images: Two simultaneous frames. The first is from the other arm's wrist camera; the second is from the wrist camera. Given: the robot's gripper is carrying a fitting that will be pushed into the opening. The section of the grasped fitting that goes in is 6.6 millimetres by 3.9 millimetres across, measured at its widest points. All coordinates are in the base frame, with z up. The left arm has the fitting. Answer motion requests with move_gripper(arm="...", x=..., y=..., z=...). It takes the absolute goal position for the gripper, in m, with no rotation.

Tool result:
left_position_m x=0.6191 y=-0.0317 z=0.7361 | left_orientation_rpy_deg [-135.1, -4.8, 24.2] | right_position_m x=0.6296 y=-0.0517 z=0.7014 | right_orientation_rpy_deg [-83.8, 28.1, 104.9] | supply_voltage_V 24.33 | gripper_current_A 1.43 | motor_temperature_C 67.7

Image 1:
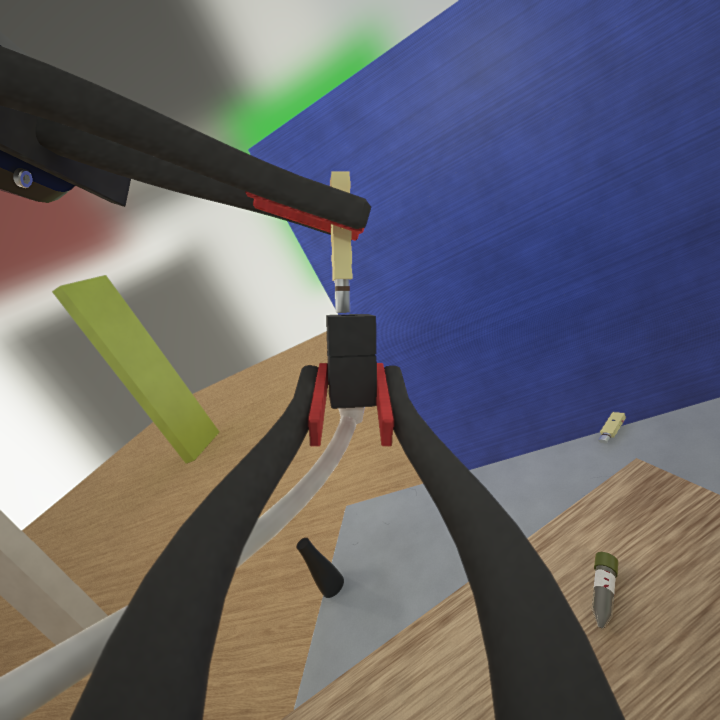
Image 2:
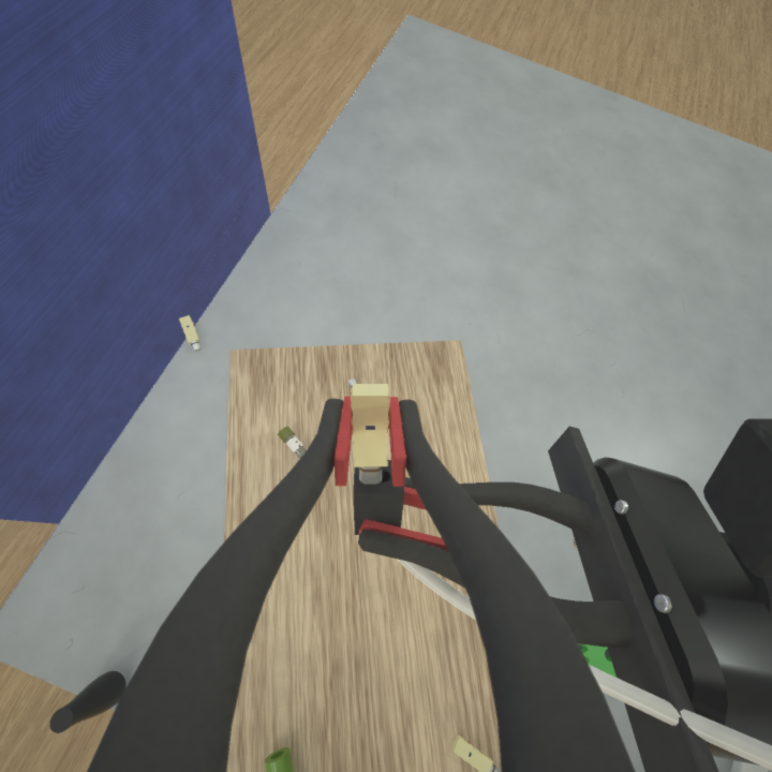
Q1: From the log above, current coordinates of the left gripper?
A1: x=0.6191 y=-0.0317 z=0.7361
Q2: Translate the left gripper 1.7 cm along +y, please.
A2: move_gripper(arm="left", x=0.6191, y=-0.0147, z=0.7361)
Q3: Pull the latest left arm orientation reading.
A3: [-135.1, -4.8, 24.2]
